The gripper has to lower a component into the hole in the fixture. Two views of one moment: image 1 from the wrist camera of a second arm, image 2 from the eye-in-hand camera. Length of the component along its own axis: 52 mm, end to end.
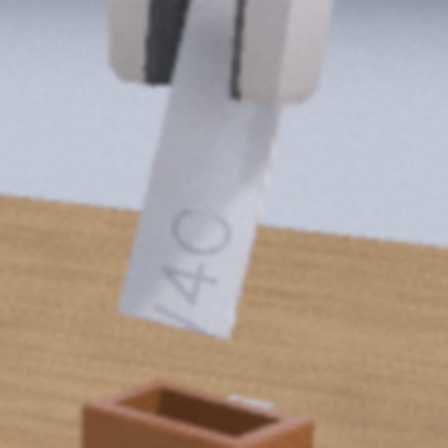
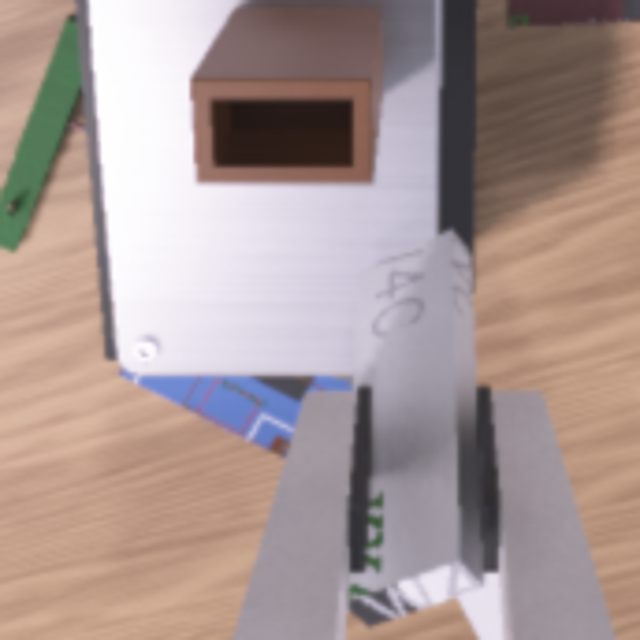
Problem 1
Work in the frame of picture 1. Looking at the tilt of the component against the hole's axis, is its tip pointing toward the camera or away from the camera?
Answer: Toward

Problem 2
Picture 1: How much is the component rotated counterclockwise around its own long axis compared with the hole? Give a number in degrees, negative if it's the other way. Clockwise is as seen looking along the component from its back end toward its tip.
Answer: 31

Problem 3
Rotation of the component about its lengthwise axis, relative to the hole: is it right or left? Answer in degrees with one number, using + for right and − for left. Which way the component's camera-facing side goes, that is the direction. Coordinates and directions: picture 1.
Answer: 31

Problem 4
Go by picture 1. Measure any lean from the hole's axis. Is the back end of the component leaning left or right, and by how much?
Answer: Right, 12°

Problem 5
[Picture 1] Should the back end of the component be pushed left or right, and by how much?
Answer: Left, 12°

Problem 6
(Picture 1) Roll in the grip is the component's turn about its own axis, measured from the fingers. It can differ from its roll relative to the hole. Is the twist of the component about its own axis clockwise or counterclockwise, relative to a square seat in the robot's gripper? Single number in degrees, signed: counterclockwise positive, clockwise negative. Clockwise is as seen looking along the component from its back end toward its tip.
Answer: 31

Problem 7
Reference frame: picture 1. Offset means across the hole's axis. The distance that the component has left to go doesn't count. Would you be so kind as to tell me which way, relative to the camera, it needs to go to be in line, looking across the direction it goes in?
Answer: Toward the camera

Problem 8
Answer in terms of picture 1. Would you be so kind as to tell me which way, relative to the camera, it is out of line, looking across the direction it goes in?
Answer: Away from the camera
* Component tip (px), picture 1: [173, 326]
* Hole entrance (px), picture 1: [197, 411]
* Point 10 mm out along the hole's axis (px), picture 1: [200, 328]
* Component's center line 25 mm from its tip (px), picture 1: [220, 132]
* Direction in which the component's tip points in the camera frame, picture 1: [-0.24, 0.96, 0.12]
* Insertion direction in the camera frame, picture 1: [-0.04, 0.92, 0.39]
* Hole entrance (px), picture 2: [282, 133]
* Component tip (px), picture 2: [414, 262]
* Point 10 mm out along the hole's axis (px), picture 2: [274, 156]
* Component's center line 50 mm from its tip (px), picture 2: [413, 579]
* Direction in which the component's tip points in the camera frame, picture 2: [0.00, -0.64, 0.77]
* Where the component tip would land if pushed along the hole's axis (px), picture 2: [414, 252]
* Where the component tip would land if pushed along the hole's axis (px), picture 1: [172, 353]

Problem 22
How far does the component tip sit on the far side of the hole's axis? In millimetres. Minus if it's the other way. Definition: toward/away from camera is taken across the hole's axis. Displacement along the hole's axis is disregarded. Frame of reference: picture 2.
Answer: 13.8
